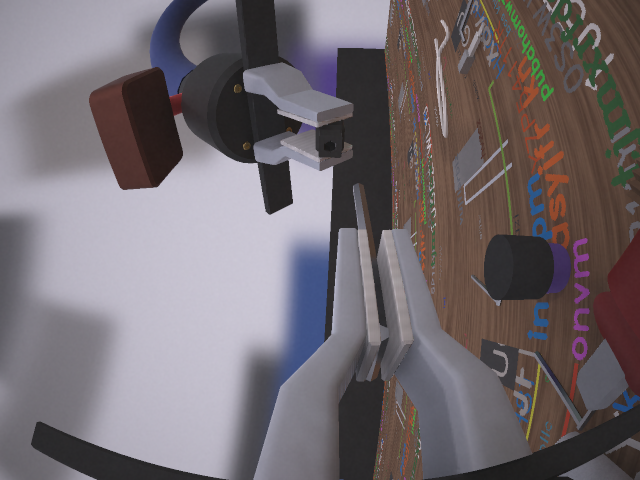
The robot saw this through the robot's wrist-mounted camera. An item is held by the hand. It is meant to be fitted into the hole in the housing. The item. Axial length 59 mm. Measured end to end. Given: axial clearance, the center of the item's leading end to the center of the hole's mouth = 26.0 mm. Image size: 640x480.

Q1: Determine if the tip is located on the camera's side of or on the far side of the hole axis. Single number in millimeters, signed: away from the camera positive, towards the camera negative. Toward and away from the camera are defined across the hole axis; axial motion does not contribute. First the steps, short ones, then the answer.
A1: Tip at (358, 187), hole at (330, 146)
Gap along the axis ≈ 26.0 mm
Pushed straight in, it lands at (352, 151)
Its miss has a component of 7.0 px away from the camera
Scale that way ≈ 2.14 px/mm
Offset = 7.0 / 2.14 = 3.3 mm
So: 3.3
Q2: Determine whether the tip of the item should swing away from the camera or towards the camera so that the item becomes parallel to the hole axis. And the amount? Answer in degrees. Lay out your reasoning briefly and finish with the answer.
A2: If it were straight, the item would be seen about 35° from end-on
It's seen about 33° from end-on
Its rear end leans 35 - 33 = 2° towards the camera, so its tip points away from the camera
So: towards, 2 degrees
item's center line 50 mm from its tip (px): (375, 309)
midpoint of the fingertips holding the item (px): (369, 257)
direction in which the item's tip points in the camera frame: [0.02, -0.68, 0.74]
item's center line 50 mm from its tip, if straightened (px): (375, 315)
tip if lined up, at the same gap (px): (332, 182)
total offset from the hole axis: 9.2 mm
